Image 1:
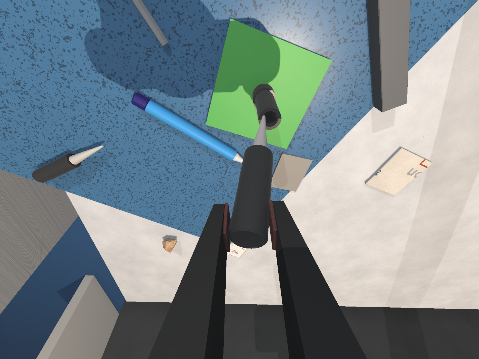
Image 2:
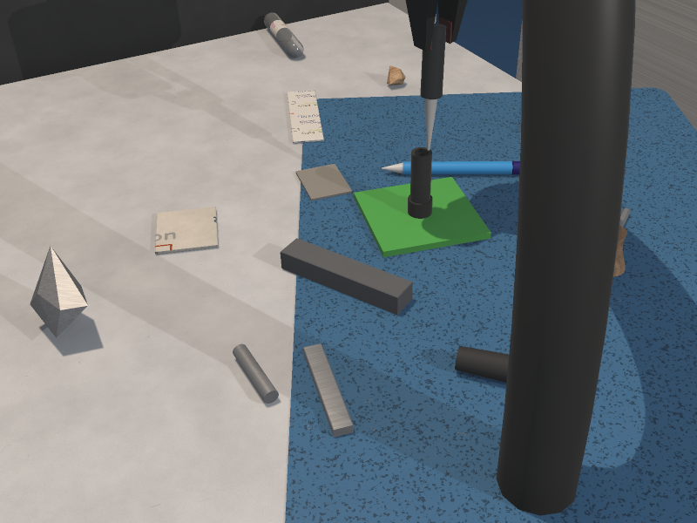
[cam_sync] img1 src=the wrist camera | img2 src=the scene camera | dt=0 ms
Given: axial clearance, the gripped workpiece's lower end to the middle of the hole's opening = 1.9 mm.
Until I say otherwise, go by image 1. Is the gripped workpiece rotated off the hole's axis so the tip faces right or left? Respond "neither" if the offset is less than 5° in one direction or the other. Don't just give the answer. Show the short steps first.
Tip at (264, 116)
50 mm back along its center line: (258, 160)
If it were straight, that would be at (271, 149)
The difference has a component of 16.2 px left
At about 1.71 px/mm, that's 16.2 / 1.71 = 9.5 mm
Its back end leans asin(9.5 / 50) = 11° that way, so its tip points right
So: right
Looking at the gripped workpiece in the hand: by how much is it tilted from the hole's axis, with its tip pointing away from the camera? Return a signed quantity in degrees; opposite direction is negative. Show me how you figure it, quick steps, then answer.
Tip at (264, 116)
50 mm back along its center line: (258, 160)
If it were straight, that would be at (271, 149)
The difference has a component of 8.1 px farther from the camera
At about 1.45 px/mm, that's 8.1 / 1.45 = 5.6 mm
Its back end leans asin(5.6 / 50) = 6° that way, so its tip points closer to the camera
So: -6
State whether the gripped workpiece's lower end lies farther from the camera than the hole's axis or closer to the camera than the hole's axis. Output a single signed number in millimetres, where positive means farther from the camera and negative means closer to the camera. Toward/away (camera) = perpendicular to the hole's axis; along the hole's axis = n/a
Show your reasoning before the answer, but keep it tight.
Image 1: tip at (264, 116), hole at (270, 119)
Image 2: tip at (428, 149), hole at (421, 152)
Let g be the gap along the axis, d the offset away from image 1's camera, and s the offset to the right in image 1
s ≈ -3.9 mm
In image 1 it looks -3.0 mm out along the axis: 0.39 g + 0.92 d + 0.03 s = -3.0
In image 2 it looks 2.1 mm out along the axis: 0.87 g + 0.28 d - 0.4 s = 2.1
Solving: g = 1.9 mm, d = -3.9 mm
So: -3.9
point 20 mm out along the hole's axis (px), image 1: (273, 130)
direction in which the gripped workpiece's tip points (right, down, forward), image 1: [0.13, -0.73, 0.67]
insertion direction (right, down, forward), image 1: [-0.02, -0.62, 0.79]
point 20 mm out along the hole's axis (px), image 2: (422, 131)
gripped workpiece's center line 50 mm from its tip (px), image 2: (431, 90)
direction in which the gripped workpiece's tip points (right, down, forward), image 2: [-0.01, 0.91, 0.42]
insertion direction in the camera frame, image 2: [0.03, 0.80, 0.60]
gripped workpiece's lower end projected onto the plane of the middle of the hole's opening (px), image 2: (428, 151)
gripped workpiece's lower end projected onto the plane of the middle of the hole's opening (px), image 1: (263, 115)
